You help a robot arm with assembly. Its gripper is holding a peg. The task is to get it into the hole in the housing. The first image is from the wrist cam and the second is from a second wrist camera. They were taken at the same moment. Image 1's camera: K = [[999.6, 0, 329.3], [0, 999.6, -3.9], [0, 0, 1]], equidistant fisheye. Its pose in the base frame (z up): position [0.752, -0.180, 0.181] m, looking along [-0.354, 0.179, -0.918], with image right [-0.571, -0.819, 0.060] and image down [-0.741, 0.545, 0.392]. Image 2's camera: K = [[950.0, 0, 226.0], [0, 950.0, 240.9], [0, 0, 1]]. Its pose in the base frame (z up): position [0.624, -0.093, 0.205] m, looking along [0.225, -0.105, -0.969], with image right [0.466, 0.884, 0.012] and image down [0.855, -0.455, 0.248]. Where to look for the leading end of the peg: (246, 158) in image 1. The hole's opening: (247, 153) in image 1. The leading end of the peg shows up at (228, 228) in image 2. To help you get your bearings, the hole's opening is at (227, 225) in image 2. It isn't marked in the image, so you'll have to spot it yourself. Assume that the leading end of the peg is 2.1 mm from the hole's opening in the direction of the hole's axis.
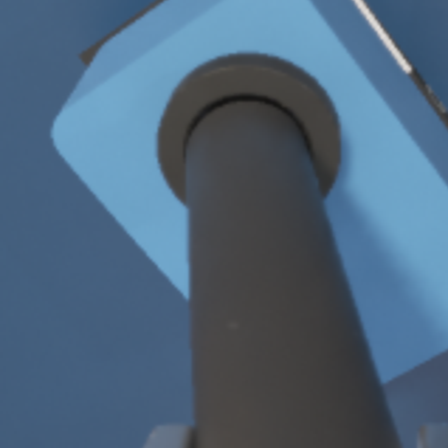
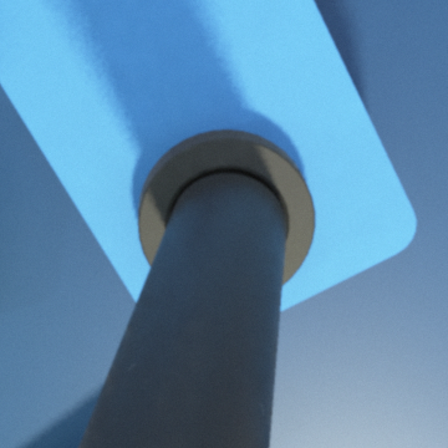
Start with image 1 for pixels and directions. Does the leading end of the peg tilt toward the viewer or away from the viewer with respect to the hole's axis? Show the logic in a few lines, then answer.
Leading end at (246, 158)
50 mm back along its center line: (267, 284)
If it were straight, that would be at (219, 299)
The difference has a component of 20.9 px toward the viewer
At about 5.18 px/mm, that's 20.9 / 5.18 = 4.0 mm
Its back end leans asin(4.0 / 50) = 5° that way, so its leading end points away from the viewer
=> Away
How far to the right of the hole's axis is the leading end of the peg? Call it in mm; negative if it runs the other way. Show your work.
Leading end at (246, 158), hole at (247, 153)
Gap along the axis ≈ 2.1 mm
Pushed straight in, it lands at (247, 153)
Its miss has a component of 0.5 px to the left
Scale that way ≈ 4.92 px/mm
Offset = 0.5 / 4.92 = 0.1 mm
=> -0.1
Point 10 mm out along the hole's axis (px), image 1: (243, 175)
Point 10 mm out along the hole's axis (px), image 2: (230, 242)
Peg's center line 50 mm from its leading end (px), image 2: (202, 341)
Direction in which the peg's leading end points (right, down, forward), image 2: [0.09, -0.38, 0.92]
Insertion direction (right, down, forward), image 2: [-0.07, -0.35, 0.93]
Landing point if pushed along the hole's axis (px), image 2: (227, 225)
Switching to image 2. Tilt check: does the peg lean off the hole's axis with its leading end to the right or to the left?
Right
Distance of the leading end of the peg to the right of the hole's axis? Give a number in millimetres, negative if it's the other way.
0.1
